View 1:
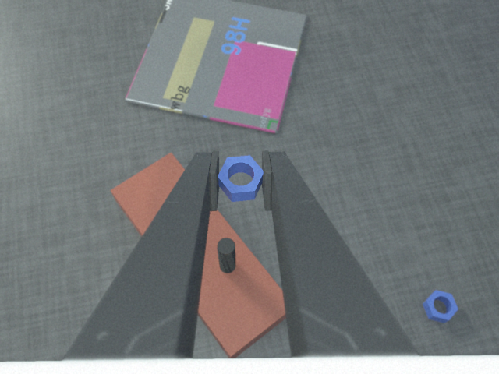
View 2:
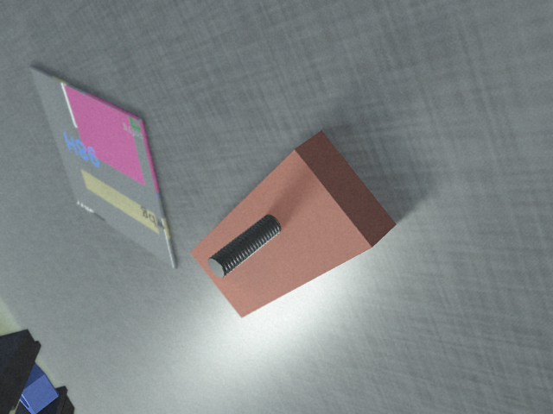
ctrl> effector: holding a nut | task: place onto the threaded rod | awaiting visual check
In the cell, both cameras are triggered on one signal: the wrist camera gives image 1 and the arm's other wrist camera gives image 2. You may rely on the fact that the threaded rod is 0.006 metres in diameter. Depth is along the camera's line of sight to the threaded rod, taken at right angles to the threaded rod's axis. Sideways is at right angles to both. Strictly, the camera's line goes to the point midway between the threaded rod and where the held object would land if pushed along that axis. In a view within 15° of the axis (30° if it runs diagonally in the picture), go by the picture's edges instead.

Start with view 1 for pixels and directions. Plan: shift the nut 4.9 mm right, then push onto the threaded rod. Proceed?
No. That move goes the wrong way. Shift the nut 4.9 mm left. Then guide it straight on.
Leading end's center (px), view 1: [240, 183]
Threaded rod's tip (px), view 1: [226, 245]
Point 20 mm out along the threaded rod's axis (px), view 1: [224, 221]
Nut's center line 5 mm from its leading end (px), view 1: [240, 174]
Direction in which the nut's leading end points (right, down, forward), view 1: [-0.01, 0.45, 0.90]
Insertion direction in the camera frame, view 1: [-0.01, 0.45, 0.90]
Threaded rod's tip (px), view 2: [215, 268]
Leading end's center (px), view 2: [42, 376]
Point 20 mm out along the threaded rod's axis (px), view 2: [149, 319]
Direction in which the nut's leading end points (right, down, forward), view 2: [0.66, -0.50, 0.56]
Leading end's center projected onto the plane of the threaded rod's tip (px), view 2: [209, 251]
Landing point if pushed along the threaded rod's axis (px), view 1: [241, 245]
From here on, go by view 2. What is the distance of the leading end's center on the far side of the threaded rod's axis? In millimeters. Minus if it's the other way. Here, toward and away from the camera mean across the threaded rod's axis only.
-2.8
